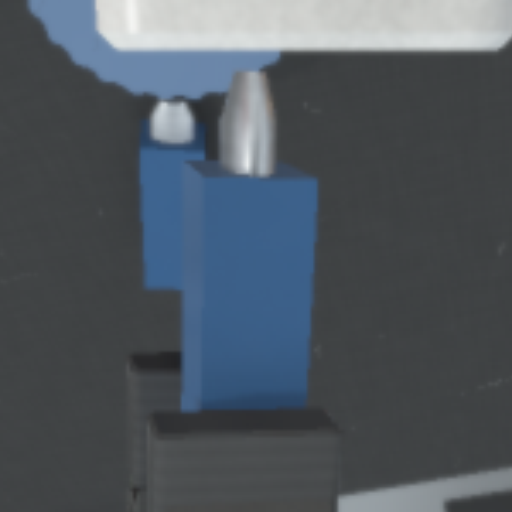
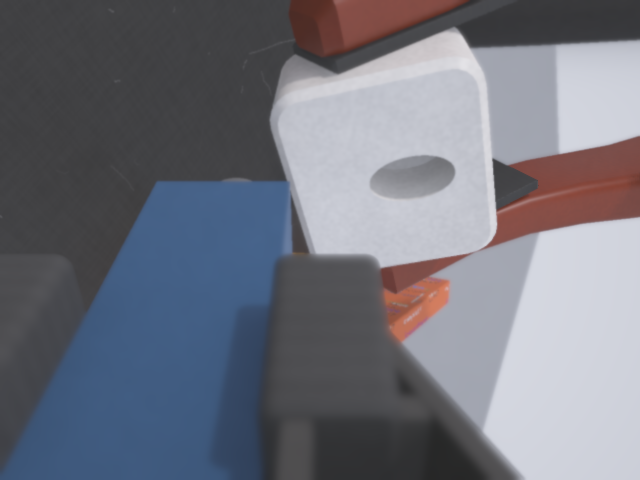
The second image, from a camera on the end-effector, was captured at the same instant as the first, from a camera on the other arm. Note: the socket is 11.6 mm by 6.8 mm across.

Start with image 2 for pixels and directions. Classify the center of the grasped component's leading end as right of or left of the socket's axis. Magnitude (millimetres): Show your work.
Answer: Tip at x=237, y=188, socket at x=411, y=178
Gap along the axis ≈ 3.4 mm
Pushed straight in, it lands at x=240, y=175
Its miss has a component of 171.1 px left
Scale that way ≈ 7.45 px/mm
Offset = 171.1 / 7.45 = 23.0 mm
Answer: 23.0 mm left

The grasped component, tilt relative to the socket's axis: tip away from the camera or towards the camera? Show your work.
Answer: Tip at x=237, y=188
30 mm back along its center line: x=194, y=349
If it were straight, that would be at x=187, y=364
The difference has a component of 15.0 px towards the camera
At about 8.04 px/mm, that's 15.0 / 8.04 = 1.9 mm
Its rear end leans asin(1.9 / 30) = 4° that way, so its tip points away from the camera
Answer: away

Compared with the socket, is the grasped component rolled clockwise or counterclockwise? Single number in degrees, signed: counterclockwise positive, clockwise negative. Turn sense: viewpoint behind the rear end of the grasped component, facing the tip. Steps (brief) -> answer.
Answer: Across its tip, its midline runs from x=216, y=188 to x=258, y=188
Matched to the socket, that would run from x=217, y=192 to x=257, y=183
So it's rolled about 13° clockwise
Answer: -13

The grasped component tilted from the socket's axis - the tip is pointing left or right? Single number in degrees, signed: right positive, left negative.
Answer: -2

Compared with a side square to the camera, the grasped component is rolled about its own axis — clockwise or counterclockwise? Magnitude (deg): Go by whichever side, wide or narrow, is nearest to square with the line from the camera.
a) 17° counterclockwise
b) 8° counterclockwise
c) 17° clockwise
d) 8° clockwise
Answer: a

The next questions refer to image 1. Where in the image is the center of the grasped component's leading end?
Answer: x=250, y=71

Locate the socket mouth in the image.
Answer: x=307, y=43

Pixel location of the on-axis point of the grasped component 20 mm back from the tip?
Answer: x=244, y=280

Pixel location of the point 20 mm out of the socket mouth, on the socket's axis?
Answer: x=307, y=300

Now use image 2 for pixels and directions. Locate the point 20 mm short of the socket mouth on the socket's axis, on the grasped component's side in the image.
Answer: x=430, y=273

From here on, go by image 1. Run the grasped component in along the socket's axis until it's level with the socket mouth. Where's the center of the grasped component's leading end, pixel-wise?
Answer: x=249, y=32

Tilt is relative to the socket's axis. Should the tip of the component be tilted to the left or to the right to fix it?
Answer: The tip should be tilted to the left.

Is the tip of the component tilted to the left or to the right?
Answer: The tip is tilted to the right.

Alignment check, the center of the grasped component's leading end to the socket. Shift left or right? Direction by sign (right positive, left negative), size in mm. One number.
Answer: 4.9
